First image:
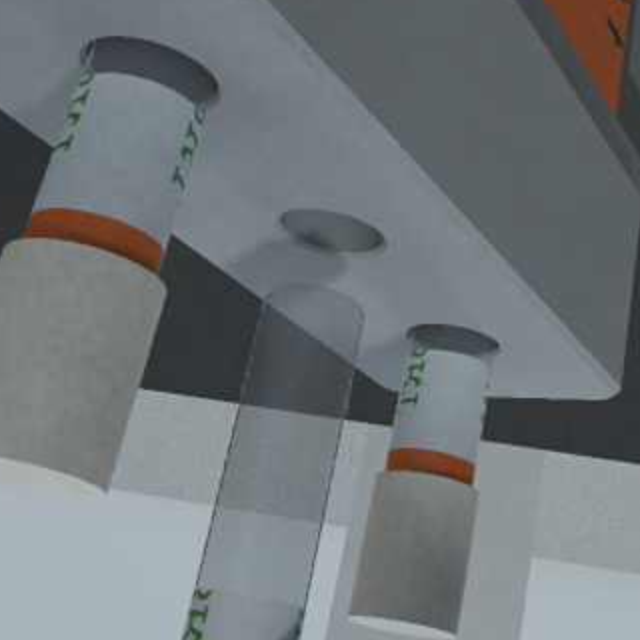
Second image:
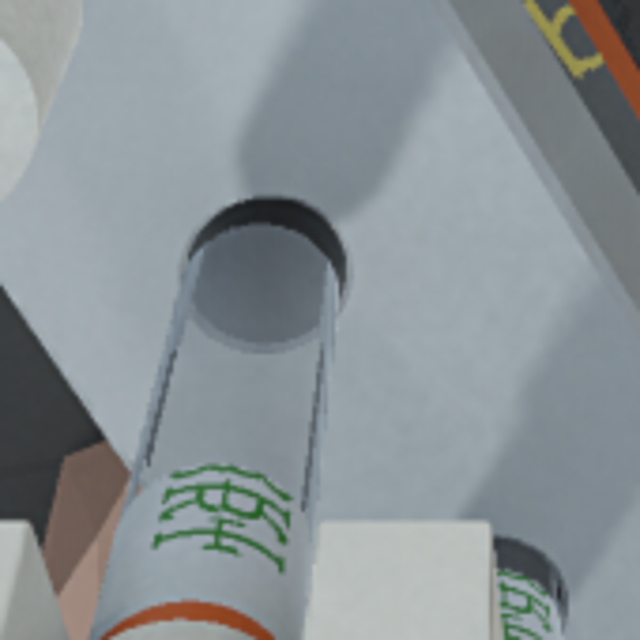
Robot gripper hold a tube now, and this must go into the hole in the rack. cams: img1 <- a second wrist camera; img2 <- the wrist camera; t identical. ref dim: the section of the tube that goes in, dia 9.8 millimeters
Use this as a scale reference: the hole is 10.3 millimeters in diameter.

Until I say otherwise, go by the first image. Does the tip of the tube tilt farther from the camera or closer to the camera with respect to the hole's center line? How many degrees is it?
1° closer
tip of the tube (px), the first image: (316, 300)
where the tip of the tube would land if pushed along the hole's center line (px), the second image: (267, 244)
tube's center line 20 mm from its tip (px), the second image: (227, 468)
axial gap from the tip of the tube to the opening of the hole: 6.2 mm
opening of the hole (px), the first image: (331, 234)
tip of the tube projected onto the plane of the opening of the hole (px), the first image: (330, 242)
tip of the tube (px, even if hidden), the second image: (260, 290)
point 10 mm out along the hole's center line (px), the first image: (308, 331)
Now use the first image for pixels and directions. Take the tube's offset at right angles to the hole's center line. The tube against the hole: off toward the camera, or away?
away
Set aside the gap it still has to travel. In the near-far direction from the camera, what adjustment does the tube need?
Move it nearer the camera.
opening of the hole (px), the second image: (266, 274)
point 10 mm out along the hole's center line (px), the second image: (254, 353)
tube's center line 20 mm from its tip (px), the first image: (270, 509)
